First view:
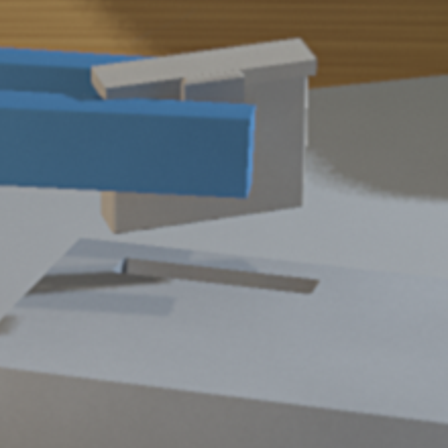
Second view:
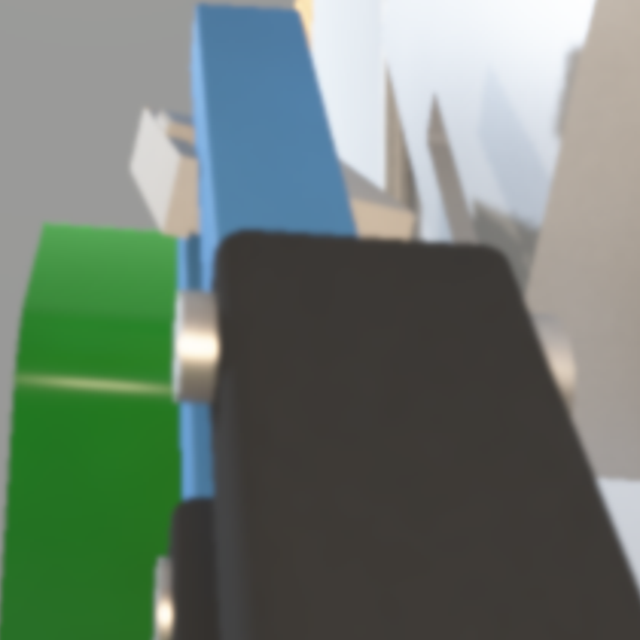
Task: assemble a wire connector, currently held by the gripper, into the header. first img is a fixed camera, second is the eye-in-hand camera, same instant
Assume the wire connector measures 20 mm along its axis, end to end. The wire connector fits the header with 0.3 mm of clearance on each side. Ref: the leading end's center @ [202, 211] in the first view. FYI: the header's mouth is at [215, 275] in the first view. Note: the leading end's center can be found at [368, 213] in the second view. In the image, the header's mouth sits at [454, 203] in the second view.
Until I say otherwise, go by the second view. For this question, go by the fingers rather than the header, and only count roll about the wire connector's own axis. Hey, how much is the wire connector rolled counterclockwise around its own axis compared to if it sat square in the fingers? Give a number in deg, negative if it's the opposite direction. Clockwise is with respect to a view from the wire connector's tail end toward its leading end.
23

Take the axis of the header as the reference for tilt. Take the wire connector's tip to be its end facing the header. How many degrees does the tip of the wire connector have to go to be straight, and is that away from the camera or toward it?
7°, toward the camera

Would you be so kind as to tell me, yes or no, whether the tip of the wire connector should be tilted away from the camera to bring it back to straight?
No

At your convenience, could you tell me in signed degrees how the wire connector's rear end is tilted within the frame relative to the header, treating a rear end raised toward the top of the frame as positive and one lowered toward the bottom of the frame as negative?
+9°

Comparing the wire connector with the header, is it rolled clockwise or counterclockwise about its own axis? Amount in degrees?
Counterclockwise, 31 degrees

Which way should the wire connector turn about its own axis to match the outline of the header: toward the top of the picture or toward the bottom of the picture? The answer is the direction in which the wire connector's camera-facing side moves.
Down

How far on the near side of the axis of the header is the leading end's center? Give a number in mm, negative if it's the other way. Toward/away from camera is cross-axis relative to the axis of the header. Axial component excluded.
1
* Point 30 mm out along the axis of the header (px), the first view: [228, 32]
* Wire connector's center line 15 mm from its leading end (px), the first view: [203, 98]
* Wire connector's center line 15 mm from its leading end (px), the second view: [203, 174]
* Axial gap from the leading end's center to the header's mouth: 8 mm
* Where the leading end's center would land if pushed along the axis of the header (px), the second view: [458, 220]
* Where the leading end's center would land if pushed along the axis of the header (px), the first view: [199, 273]
